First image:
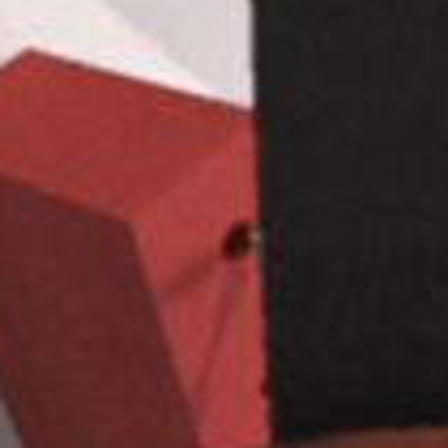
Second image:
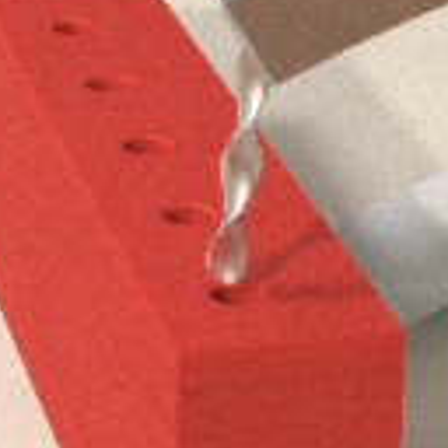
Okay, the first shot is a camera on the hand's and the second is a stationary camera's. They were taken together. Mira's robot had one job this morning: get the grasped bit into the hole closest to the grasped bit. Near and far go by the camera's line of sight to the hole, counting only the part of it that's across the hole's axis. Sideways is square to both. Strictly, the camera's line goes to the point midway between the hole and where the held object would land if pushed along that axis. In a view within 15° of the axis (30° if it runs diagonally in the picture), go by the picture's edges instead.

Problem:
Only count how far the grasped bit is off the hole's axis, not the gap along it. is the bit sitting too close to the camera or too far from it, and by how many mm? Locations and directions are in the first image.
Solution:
too far from the camera, 1 mm
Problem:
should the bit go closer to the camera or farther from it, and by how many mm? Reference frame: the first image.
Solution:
closer to the camera, 1 mm
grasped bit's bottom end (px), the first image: [260, 240]
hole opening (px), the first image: [238, 245]
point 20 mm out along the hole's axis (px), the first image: [386, 293]
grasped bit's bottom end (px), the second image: [223, 277]
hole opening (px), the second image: [238, 293]
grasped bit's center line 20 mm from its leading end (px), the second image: [251, 89]
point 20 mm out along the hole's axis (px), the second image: [241, 104]
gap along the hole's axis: 2 mm
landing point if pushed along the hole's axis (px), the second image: [223, 295]
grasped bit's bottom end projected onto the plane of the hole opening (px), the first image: [247, 236]
